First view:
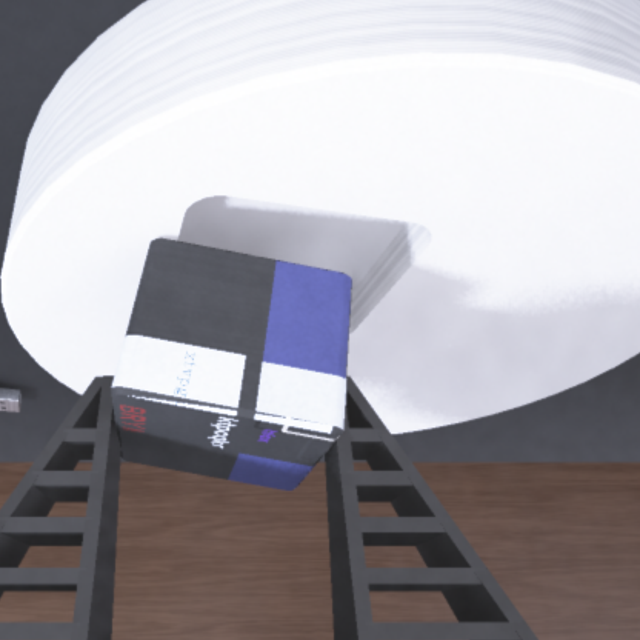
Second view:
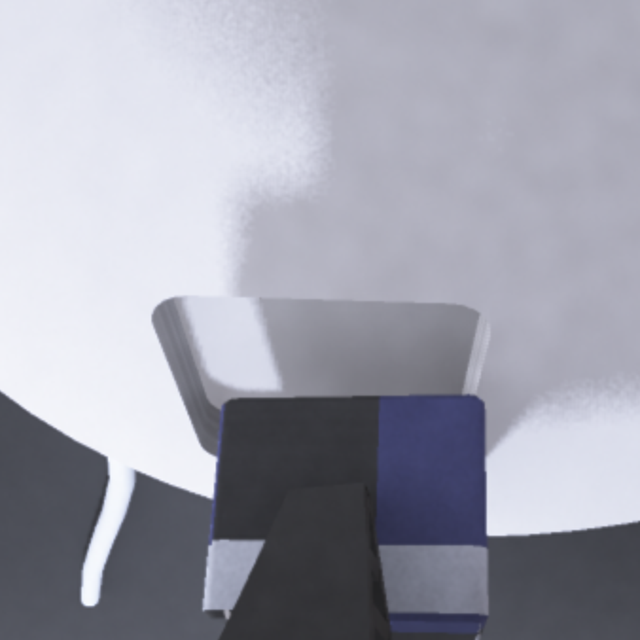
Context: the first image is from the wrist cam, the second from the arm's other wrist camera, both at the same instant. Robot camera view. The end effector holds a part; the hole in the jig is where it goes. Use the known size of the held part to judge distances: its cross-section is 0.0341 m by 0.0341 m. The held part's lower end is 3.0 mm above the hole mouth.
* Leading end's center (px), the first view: (239, 306)
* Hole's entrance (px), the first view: (282, 281)
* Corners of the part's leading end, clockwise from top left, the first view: (156, 236), (348, 273), (304, 359), (153, 331)
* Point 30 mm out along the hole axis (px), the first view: (292, 437)
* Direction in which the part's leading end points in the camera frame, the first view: [0.15, -0.86, 0.48]
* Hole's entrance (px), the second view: (326, 397)
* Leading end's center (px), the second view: (364, 440)
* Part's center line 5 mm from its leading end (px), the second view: (363, 472)
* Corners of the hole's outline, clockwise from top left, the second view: (140, 294), (498, 305), (456, 469), (206, 461)
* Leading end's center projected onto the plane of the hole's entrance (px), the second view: (364, 423)
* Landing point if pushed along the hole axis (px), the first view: (239, 292)
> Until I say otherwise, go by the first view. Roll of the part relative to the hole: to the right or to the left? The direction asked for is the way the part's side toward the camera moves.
Left
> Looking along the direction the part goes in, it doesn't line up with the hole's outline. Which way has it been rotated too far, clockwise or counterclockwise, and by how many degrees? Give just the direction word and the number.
counterclockwise 6
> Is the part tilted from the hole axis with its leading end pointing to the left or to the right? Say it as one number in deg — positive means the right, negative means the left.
9
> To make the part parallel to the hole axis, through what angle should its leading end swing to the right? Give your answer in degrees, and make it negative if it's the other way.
-9
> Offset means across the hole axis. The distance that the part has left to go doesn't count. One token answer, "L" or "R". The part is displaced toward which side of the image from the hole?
L
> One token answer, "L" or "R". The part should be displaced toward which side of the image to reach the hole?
R
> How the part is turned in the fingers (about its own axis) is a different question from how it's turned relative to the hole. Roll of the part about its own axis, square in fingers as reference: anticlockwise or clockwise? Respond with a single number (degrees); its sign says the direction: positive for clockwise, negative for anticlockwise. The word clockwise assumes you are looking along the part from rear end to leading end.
6
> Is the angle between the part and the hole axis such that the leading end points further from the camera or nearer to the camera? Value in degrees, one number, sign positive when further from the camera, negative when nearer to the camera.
3
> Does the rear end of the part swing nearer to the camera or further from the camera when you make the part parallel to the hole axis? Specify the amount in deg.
3 degrees further
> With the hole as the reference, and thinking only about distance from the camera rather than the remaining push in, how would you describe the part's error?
Further from the camera than the target
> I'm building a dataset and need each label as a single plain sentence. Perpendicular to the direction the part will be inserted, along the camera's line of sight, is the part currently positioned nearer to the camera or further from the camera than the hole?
It is positioned further from the camera.
